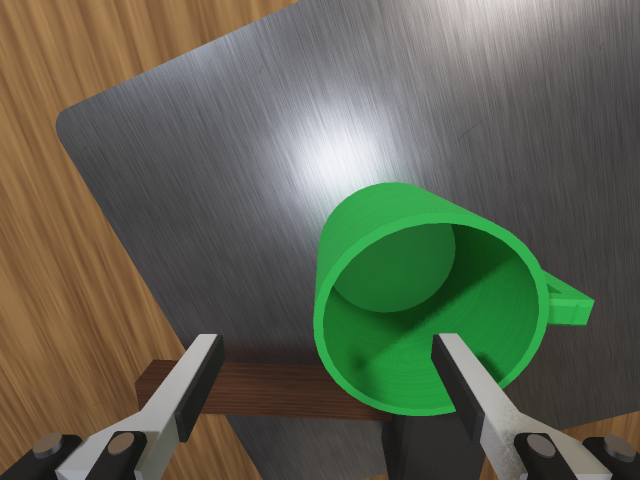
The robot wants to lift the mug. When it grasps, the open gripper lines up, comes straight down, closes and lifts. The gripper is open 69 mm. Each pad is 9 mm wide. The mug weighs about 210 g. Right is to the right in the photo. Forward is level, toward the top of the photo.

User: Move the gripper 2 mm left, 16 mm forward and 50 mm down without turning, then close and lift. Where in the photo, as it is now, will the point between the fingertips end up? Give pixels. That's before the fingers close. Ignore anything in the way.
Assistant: [322, 250]

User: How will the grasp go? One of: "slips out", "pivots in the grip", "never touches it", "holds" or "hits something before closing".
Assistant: holds

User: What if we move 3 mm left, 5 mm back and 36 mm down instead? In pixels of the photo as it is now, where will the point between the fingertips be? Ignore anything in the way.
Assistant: [319, 303]

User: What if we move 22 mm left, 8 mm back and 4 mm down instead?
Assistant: [264, 356]
